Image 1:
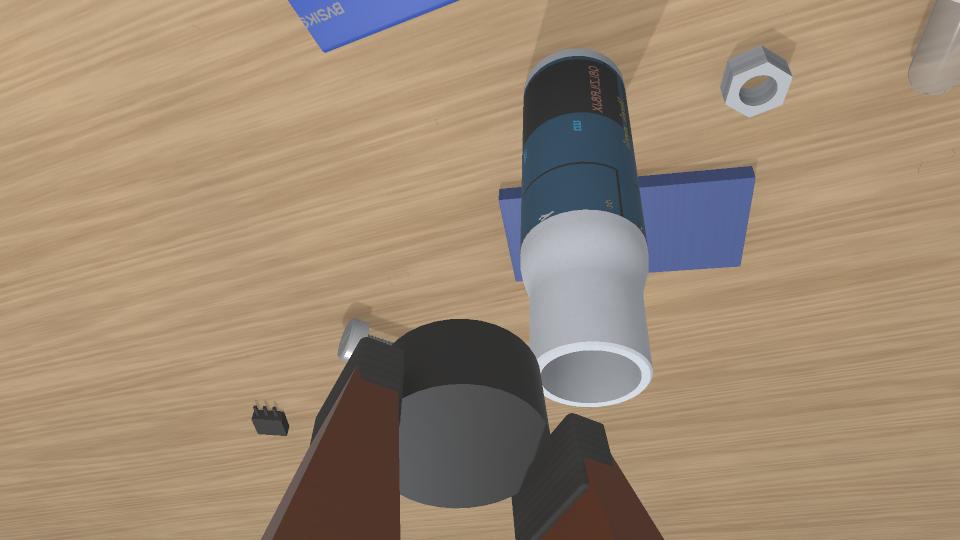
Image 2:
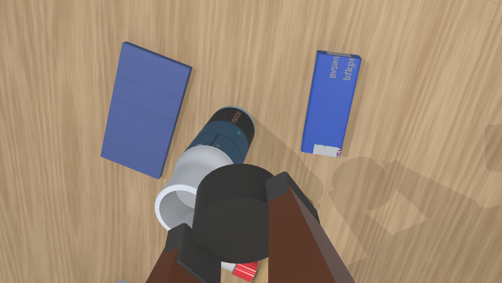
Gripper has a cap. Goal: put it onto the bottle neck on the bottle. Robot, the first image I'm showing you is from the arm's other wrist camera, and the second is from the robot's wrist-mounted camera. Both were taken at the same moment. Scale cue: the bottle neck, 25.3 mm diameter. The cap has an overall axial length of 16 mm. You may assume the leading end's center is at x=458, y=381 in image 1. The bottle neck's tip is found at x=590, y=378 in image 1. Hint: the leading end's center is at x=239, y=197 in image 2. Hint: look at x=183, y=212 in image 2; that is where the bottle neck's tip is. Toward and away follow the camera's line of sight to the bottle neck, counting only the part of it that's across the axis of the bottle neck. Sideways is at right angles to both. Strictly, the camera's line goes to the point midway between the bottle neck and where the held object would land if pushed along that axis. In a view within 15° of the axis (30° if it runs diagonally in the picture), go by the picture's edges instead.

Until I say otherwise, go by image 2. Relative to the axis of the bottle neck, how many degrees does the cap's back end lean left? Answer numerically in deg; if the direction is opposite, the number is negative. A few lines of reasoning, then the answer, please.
Leading end at x=239, y=197
10 mm back along its center line: x=240, y=218
If it were straight, that would be at x=234, y=213
The difference has a component of 7.8 px right
At about 3.1 px/mm, that's 7.8 / 3.1 = 2.5 mm
Its back end leans asin(2.5 / 10) = 14° that way, so its leading end points left
=> -14
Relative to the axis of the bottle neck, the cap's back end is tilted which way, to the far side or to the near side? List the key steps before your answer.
Leading end at x=239, y=197
10 mm back along its center line: x=240, y=218
If it were straight, that would be at x=234, y=213
The difference has a component of 3.0 px to the far side
At about 2.58 px/mm, that's 3.0 / 2.58 = 1.2 mm
Its back end leans asin(1.2 / 10) = 7° that way, so its leading end points to the near side
=> far side
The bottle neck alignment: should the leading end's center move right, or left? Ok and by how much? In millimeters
left, 16.3 mm
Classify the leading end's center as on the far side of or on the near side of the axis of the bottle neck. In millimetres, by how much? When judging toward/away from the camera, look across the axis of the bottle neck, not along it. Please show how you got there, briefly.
Image 2: leading end at x=239, y=197, bottle neck at x=183, y=212
Image 1: leading end at x=458, y=381, bottle neck at x=590, y=378
Let g be the gap along the axis, d the offset away from image 2's camera, and s the offset to the right in image 2
s ≈ 16.3 mm
In image 2 it looks -13.6 mm out along the axis: 0.63 g + 0.78 d - 0.07 s = -13.6
In image 1 it looks -0.1 mm out along the axis: 0.86 g + 0.03 d - 0.52 s = -0.1
Solving: g = 10.6 mm, d = -24.5 mm
=> near side, 24.5 mm
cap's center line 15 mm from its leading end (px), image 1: x=460, y=446
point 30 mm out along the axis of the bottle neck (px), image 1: x=599, y=524
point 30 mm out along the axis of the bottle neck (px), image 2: x=154, y=265
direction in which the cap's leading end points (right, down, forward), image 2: [-0.03, -0.56, 0.83]
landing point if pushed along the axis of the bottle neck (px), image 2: x=244, y=182
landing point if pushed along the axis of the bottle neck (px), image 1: x=462, y=334
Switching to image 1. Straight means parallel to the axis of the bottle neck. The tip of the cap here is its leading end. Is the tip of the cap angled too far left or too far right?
Too far left
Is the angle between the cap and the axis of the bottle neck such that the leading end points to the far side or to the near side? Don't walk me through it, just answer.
far side
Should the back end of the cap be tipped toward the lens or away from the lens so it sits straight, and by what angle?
Away from the lens, 15°
